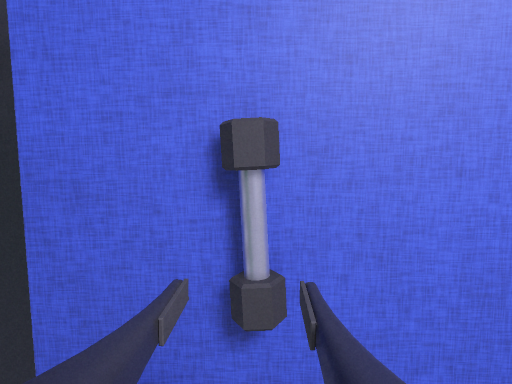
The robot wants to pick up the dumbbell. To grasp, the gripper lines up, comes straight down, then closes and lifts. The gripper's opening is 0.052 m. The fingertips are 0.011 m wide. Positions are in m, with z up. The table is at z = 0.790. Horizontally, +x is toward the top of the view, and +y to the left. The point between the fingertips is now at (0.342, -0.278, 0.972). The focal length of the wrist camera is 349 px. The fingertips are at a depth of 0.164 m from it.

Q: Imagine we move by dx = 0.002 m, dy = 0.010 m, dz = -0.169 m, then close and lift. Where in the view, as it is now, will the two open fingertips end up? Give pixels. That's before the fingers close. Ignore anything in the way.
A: (218, 218) and (272, 219)

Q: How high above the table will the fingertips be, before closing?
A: 0.013 m

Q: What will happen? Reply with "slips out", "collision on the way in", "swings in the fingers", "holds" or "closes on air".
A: holds
